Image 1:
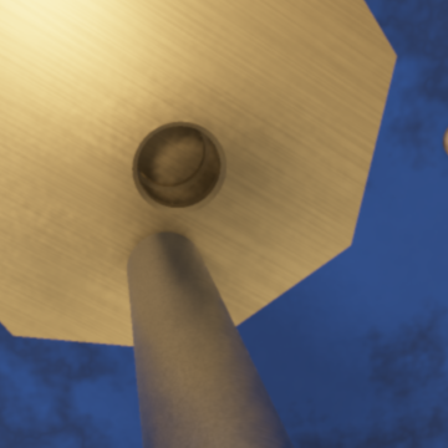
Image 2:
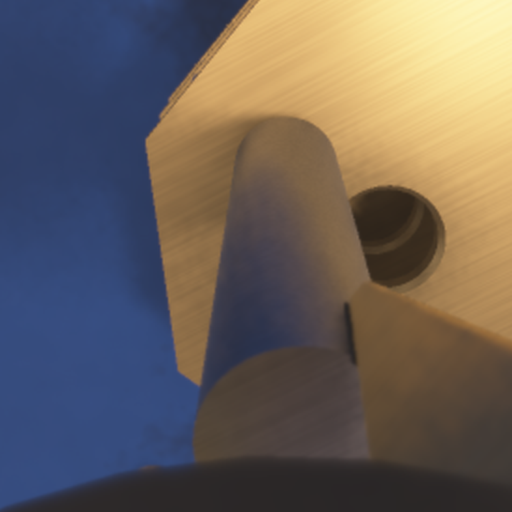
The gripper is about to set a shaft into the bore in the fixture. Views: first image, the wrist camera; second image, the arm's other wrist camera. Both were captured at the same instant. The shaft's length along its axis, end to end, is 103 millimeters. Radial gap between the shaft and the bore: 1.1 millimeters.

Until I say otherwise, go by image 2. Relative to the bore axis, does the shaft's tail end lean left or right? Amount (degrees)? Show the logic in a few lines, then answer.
Tip at (285, 166)
50 mm back along its center line: (290, 251)
If it were straight, that would be at (293, 247)
The difference has a component of 3.9 px left
At about 5.21 px/mm, that's 3.9 / 5.21 = 0.7 mm
Its tail end leans asin(0.7 / 50) = 1° that way, so its tip points right
Answer: 1° left

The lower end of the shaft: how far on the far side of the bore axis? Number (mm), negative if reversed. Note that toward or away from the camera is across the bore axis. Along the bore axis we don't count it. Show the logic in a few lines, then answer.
Image 2: tip at (285, 166), bore at (386, 241)
Image 1: tip at (164, 268), bore at (179, 168)
Let g be the gap along the axis, d the offset away from image 2's camera, and s the offset to the right in image 2
s ≈ -20.3 mm
In image 2 it looks -26.9 mm out along the axis: 0.43 g + 0.9 d + 0.11 s = -26.9
In image 1 it looks -21.9 mm across the axis (right is positive): 0.96 d - 0.27 s = -21.9
Solving: g = 2.3 mm, d = -28.5 mm
Answer: -28.5

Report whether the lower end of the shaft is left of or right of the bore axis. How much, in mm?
20.3 mm left
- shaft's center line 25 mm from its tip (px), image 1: (175, 306)
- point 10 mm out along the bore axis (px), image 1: (184, 176)
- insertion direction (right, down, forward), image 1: [-0.07, -0.19, 0.98]
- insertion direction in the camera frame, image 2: [-0.02, -0.22, 0.98]
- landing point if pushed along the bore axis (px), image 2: (285, 163)
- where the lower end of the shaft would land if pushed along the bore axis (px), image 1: (164, 265)

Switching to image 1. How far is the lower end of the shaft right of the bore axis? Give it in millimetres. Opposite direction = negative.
-16.1

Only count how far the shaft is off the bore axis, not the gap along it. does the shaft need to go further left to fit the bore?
no

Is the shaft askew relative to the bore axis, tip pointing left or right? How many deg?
1° left
